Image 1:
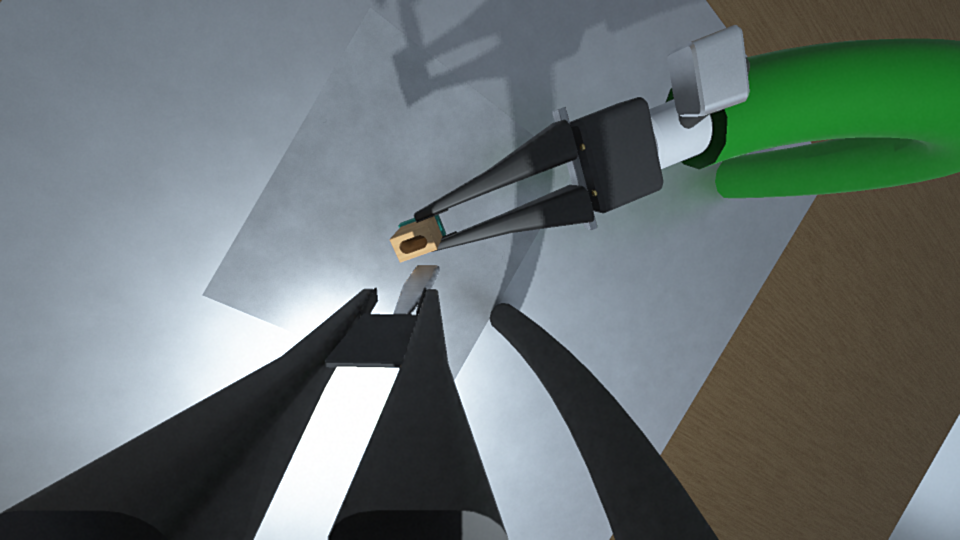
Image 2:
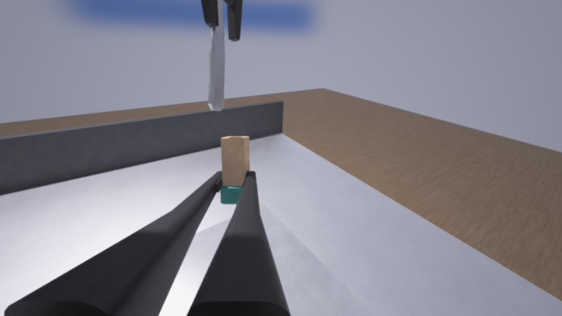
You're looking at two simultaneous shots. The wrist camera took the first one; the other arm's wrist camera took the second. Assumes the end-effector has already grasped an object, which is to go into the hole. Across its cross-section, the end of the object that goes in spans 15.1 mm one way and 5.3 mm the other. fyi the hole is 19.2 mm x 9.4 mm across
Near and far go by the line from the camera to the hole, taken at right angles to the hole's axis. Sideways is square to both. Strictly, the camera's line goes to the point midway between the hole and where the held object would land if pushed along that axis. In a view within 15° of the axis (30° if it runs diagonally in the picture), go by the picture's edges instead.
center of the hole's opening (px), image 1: (413, 244)
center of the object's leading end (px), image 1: (428, 267)
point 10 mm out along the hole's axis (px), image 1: (410, 248)
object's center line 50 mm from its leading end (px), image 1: (413, 294)
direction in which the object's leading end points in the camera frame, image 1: [0.02, -0.27, 0.96]
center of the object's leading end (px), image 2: (215, 110)
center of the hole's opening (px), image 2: (236, 136)
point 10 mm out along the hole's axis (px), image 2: (235, 124)
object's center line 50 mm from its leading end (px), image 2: (217, 38)
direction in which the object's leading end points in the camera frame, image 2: [-0.07, 0.99, 0.14]
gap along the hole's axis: 20 mm
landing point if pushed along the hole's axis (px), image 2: (217, 137)
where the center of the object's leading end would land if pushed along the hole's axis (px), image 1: (432, 257)
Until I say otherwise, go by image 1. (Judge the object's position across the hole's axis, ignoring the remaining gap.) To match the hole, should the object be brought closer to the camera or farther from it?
Closer
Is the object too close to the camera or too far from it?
Too far
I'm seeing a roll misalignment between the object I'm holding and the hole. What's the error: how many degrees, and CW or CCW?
20° CW
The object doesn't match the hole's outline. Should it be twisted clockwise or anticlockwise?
anticlockwise
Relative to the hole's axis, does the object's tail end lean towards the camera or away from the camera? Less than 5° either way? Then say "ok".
ok
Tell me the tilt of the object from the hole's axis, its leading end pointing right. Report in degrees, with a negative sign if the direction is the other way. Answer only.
+3
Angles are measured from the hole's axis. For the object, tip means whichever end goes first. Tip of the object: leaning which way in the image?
Right
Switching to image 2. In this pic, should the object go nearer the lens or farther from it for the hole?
Farther
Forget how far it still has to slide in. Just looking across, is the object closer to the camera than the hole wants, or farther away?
closer
